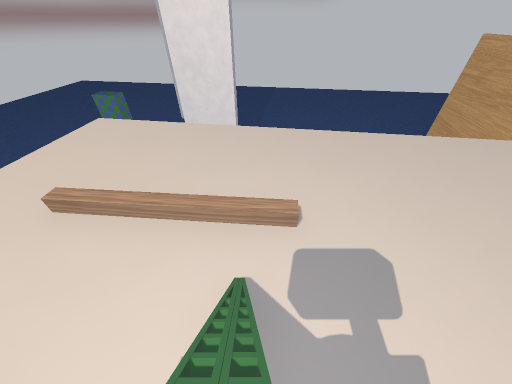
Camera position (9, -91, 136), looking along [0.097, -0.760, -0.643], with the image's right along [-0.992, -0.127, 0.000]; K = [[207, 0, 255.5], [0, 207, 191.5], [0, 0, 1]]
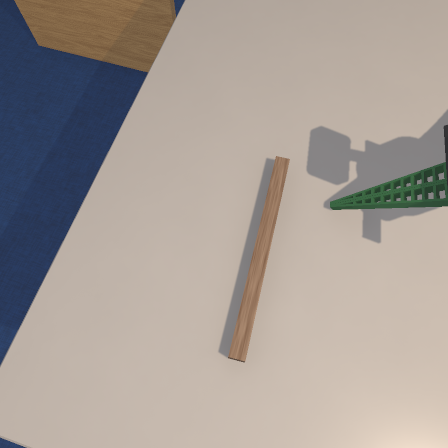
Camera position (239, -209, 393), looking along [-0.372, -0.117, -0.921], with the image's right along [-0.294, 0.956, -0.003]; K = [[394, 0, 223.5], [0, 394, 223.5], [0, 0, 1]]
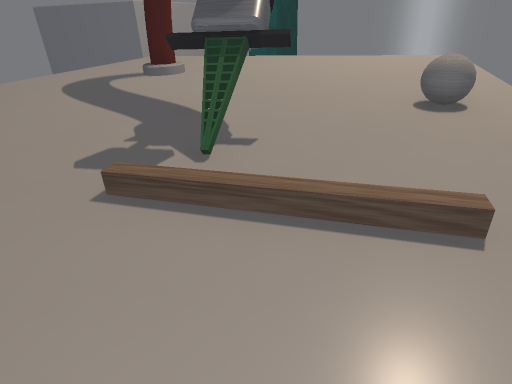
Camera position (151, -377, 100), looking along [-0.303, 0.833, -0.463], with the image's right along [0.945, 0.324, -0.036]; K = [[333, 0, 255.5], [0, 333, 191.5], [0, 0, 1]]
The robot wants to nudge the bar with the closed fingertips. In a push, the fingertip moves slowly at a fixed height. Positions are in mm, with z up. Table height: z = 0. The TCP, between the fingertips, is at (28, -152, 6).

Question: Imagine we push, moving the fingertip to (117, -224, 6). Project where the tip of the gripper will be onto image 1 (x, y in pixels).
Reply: (160, 197)

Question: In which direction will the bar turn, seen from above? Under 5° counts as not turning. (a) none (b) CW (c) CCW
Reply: a
